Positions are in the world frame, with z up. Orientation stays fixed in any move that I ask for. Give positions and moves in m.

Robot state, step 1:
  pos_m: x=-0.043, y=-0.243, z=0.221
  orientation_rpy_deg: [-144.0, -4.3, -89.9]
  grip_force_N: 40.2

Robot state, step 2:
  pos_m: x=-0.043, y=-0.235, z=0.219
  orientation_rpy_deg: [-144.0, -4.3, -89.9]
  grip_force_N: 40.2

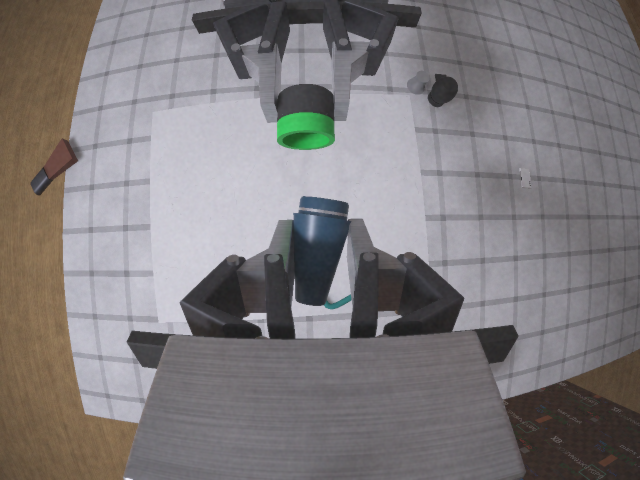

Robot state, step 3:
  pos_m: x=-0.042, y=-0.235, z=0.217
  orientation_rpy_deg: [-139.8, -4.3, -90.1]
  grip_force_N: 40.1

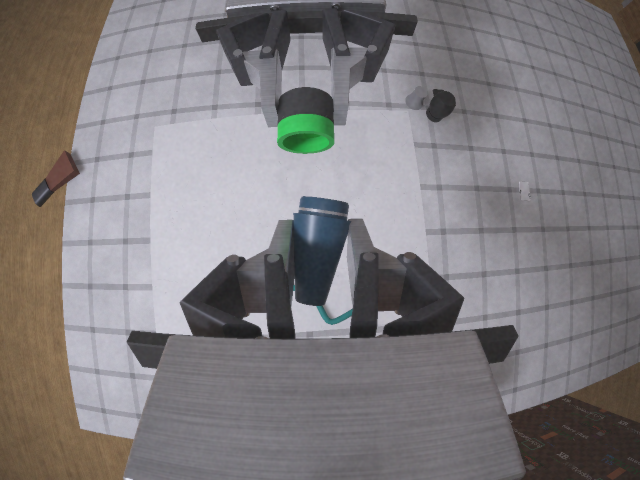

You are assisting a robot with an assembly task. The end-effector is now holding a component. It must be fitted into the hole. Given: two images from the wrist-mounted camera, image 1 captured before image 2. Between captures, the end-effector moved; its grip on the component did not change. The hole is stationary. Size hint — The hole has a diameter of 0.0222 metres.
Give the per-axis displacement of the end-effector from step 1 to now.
x=0.001, y=0.008, z=-0.004
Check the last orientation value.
[-139.8, -4.3, -90.1]
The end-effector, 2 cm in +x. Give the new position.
x=-0.022, y=-0.235, z=0.217
